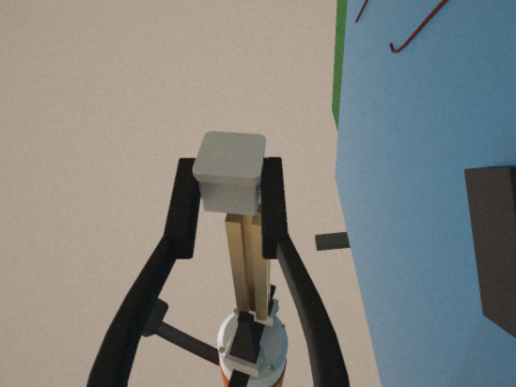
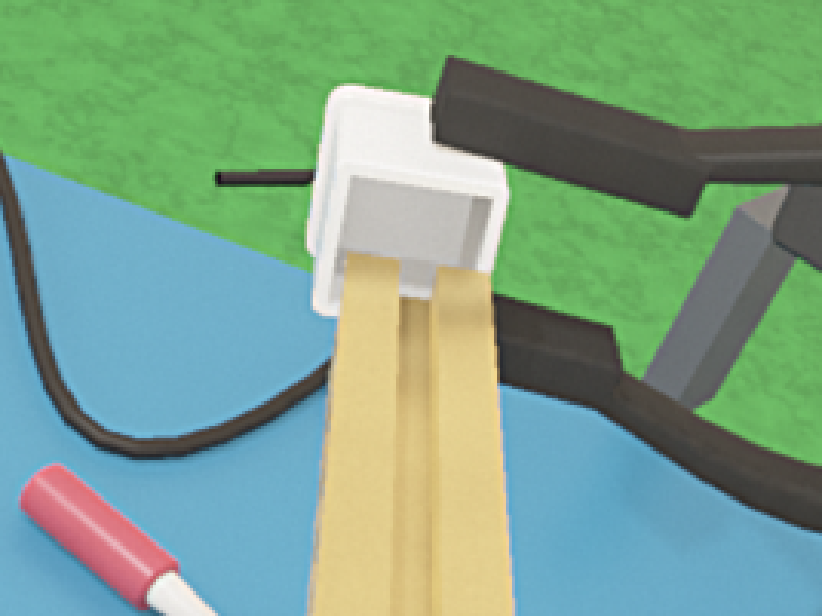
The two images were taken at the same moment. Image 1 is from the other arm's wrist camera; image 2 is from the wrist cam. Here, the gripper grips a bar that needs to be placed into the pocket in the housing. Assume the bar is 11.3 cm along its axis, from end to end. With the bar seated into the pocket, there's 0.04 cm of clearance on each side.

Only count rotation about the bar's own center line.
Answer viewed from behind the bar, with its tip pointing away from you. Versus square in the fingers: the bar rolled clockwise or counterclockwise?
Clockwise

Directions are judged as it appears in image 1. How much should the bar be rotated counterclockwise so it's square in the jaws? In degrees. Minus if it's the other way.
-9

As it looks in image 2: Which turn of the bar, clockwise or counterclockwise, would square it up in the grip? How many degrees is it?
Counterclockwise, 9 deg

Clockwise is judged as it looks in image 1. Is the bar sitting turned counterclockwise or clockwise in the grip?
Counterclockwise

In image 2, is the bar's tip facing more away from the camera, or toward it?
Away
